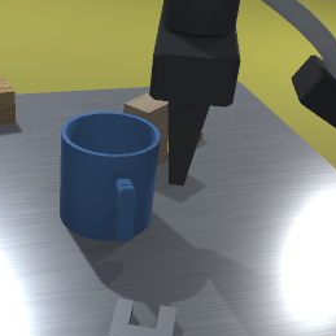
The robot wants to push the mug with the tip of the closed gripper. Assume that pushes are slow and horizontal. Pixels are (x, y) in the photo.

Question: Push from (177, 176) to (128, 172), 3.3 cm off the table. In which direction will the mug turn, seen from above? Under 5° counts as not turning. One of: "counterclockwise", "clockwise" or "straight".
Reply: counterclockwise
